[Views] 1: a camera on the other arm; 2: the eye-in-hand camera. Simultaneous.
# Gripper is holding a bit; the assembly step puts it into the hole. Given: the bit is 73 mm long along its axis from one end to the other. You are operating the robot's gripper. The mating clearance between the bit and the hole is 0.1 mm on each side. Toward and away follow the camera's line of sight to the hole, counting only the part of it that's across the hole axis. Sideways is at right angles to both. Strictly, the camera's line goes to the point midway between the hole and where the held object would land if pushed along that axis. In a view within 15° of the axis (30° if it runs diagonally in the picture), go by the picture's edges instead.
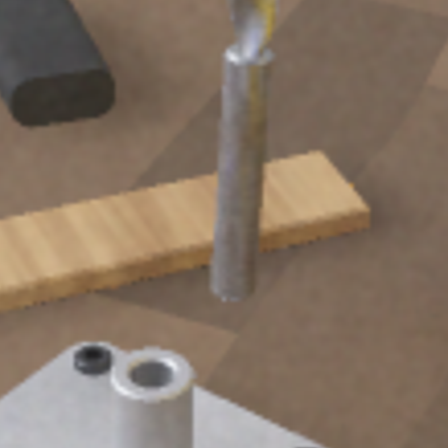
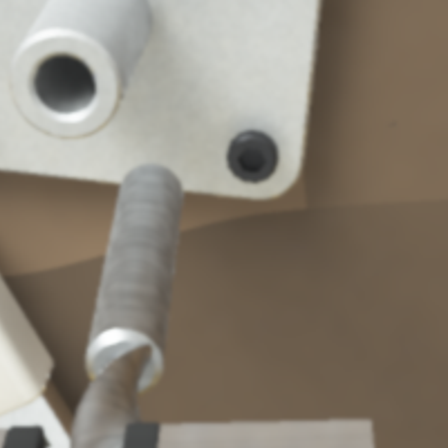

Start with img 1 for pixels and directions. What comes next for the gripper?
Tilt the bit's rear end 2.1° to the left and 4.2° toward the viewer, pivoting on its leading end. Shift the bit 10.2 mm to the left and 4.8 mm toward the viewer. Then slide it straight in.
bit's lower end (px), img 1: x=233, y=291
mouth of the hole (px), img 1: x=152, y=372
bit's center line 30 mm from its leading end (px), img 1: x=248, y=72
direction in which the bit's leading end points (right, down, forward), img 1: [-0.06, 0.75, 0.66]
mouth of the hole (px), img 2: x=64, y=86
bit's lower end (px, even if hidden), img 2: x=151, y=190
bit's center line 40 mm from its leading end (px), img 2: x=115, y=417
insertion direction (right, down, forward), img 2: [0.09, -0.51, 0.85]
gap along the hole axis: 9.5 mm
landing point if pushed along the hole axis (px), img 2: x=166, y=150
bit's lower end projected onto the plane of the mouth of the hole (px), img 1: x=231, y=350

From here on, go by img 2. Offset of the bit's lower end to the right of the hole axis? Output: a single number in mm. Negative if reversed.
11.2

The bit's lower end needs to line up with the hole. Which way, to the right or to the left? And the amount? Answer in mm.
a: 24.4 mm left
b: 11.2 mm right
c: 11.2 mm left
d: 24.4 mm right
c
